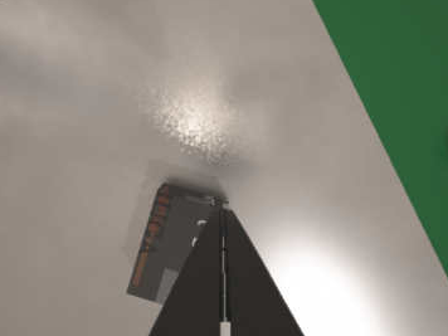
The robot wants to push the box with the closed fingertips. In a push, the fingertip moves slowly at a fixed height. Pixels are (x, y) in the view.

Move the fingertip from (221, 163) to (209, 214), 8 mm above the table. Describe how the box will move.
It slides, and turns clockwise by about 10° (seen from above).

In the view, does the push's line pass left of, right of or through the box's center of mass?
Right of it

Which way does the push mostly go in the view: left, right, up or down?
down
